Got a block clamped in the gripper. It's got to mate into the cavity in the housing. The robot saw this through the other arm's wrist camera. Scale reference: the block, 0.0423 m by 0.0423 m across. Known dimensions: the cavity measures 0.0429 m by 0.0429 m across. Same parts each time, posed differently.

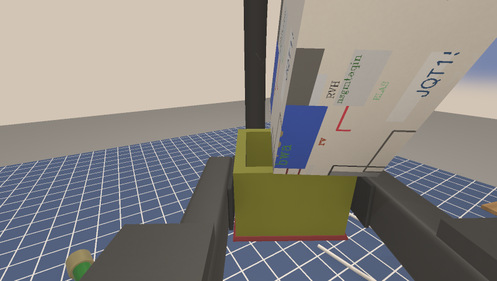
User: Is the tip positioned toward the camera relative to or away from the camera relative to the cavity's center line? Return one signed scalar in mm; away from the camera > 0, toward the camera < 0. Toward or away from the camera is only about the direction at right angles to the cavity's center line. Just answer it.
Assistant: -8

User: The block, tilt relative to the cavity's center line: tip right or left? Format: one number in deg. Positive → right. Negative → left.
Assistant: -7

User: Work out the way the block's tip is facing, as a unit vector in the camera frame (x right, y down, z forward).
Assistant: [-0.02, 0.66, 0.75]

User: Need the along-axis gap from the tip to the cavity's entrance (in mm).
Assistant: 10 mm

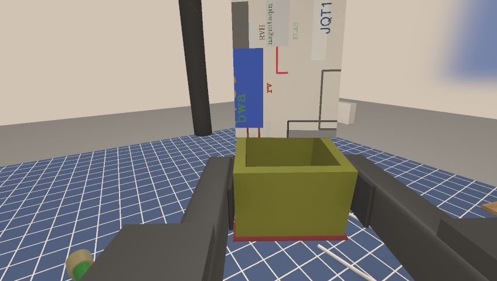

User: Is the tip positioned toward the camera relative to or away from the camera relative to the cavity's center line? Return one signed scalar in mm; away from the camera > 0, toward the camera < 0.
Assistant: 0

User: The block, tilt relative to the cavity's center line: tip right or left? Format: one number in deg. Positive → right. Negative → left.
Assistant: 2

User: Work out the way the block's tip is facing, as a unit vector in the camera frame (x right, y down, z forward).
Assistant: [0.02, 0.97, 0.23]

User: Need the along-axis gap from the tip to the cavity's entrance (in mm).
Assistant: 10 mm

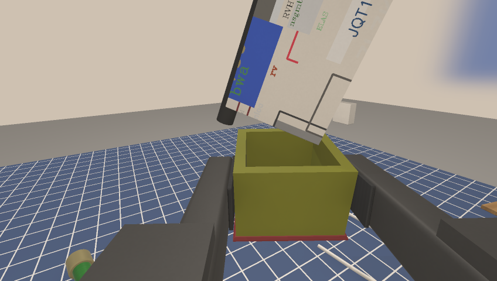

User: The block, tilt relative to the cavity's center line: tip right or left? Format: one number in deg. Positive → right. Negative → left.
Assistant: -19

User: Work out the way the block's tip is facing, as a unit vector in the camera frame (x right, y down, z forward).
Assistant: [-0.32, 0.87, 0.38]

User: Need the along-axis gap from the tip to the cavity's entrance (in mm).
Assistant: 17 mm

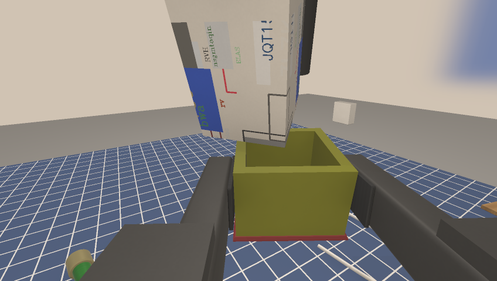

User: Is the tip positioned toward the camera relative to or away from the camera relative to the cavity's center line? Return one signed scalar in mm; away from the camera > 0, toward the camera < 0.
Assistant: 8

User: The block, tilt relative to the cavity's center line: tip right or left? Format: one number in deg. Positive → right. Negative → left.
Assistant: 3

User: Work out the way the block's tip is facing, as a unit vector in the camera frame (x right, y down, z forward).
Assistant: [0.08, 0.76, 0.65]

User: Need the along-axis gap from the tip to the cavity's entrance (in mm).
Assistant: 13 mm

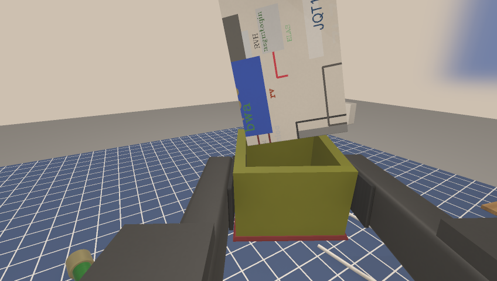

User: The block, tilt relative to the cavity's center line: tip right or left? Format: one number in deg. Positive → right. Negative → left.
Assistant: 12

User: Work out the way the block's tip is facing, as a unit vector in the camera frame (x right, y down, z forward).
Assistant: [0.19, 0.95, 0.23]

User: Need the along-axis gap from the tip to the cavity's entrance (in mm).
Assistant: 10 mm

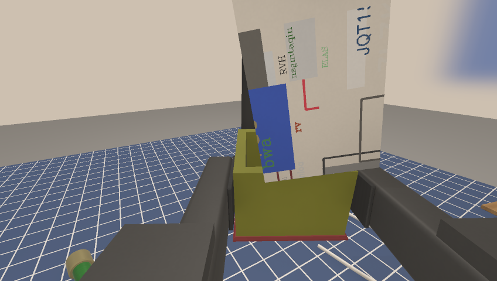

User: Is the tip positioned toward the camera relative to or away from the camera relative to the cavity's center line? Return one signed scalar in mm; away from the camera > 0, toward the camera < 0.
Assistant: -13

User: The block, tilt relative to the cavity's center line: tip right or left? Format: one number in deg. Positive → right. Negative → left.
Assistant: 9

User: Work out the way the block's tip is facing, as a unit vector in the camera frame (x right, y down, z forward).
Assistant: [0.18, 0.90, 0.40]

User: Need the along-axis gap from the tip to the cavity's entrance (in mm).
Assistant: 5 mm

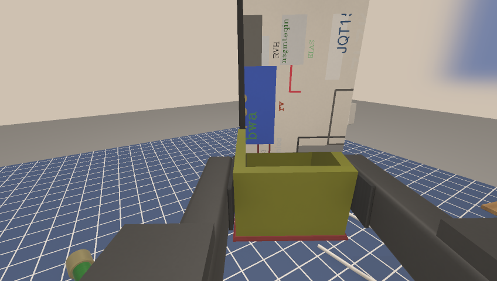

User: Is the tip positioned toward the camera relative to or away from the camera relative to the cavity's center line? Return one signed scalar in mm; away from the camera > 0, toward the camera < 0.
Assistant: 0

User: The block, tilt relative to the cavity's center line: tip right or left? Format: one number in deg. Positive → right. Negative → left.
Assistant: 0

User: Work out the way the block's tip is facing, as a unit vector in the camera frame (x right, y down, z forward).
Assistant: [0.01, 0.92, 0.40]

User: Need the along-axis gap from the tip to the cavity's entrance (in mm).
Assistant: 7 mm

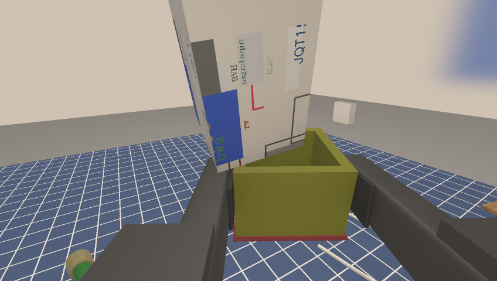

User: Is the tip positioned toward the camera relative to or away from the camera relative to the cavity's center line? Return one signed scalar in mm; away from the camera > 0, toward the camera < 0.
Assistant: -2

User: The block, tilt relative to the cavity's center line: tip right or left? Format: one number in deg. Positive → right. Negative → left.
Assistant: 1

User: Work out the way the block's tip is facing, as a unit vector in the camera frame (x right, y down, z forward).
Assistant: [0.06, 0.78, 0.63]

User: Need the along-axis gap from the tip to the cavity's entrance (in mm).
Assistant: 8 mm
